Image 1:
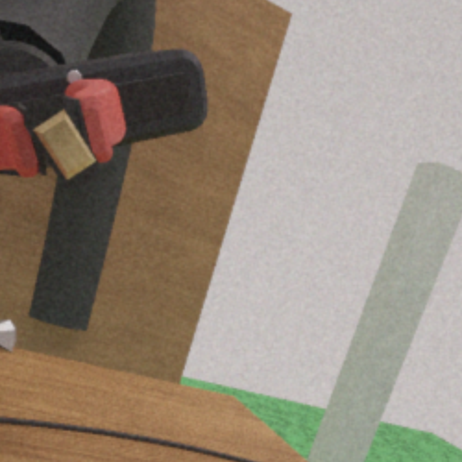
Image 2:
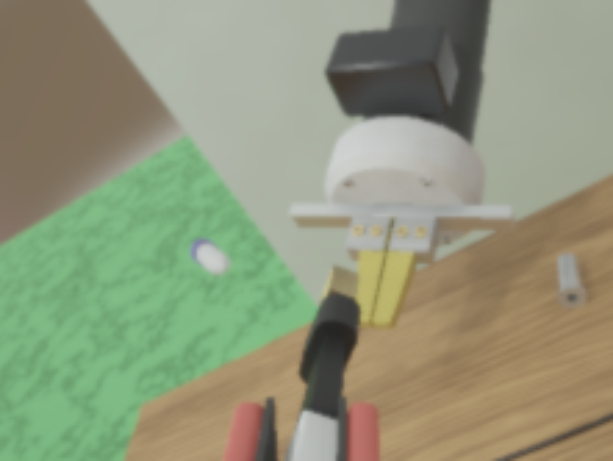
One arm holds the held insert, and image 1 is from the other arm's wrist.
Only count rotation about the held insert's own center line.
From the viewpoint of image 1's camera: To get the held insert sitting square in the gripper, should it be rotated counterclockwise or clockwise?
Clockwise
